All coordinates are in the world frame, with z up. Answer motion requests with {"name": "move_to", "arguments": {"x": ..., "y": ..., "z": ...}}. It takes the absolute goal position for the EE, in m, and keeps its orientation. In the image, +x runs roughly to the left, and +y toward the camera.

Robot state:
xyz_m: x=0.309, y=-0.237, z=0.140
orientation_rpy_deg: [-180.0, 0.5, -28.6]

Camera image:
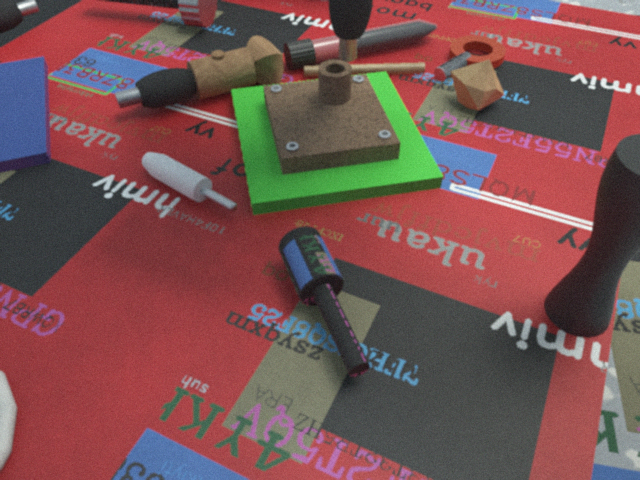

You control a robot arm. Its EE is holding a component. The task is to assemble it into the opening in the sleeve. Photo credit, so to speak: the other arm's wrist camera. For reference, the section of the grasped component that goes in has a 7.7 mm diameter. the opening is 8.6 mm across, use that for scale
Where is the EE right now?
x=0.309, y=-0.237, z=0.140
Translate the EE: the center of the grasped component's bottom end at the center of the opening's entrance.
{"name": "move_to", "arguments": {"x": 0.313, "y": -0.245, "z": 0.131}}
